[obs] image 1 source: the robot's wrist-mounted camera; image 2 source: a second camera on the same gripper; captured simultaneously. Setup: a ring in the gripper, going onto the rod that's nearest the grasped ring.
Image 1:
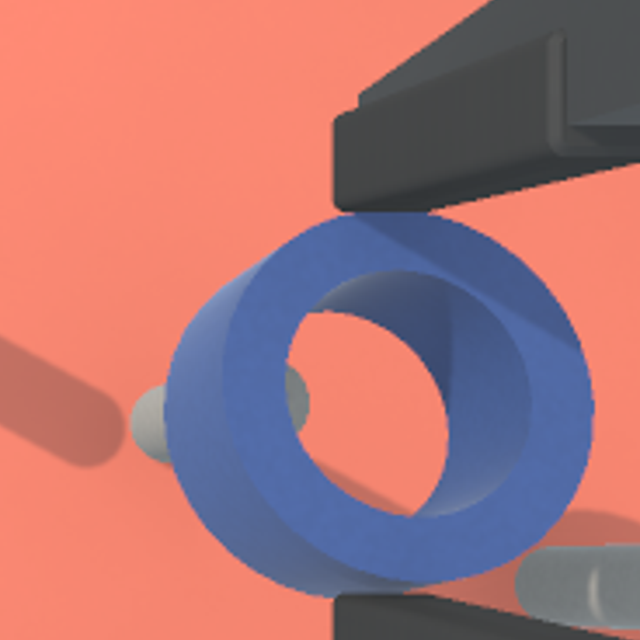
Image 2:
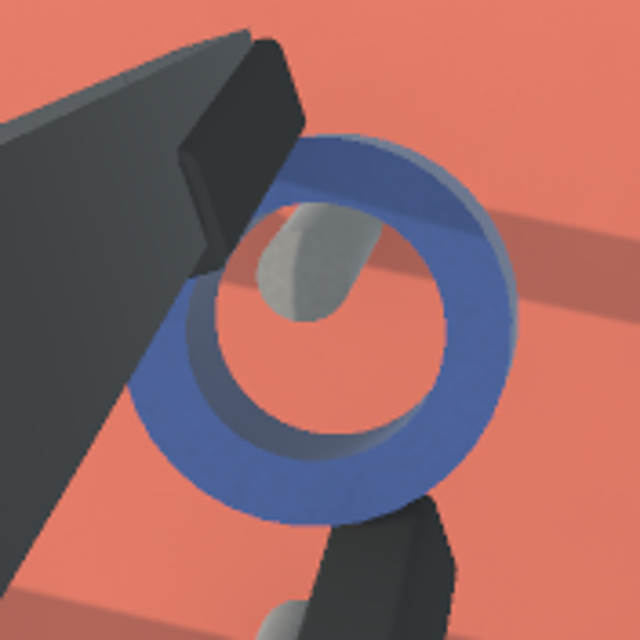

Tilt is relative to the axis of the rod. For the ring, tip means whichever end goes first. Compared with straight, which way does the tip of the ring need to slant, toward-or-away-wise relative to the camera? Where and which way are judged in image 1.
Away from the camera
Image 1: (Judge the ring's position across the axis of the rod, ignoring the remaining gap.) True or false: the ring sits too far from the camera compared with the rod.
True
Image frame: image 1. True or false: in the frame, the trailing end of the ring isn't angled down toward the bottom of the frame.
True
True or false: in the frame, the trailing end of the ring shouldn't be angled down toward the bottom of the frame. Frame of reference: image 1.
False
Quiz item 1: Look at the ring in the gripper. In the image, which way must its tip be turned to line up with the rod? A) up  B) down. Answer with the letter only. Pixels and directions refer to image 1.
A
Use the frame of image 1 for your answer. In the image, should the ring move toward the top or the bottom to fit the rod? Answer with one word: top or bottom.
top
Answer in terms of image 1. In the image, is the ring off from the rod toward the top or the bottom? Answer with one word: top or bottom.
bottom
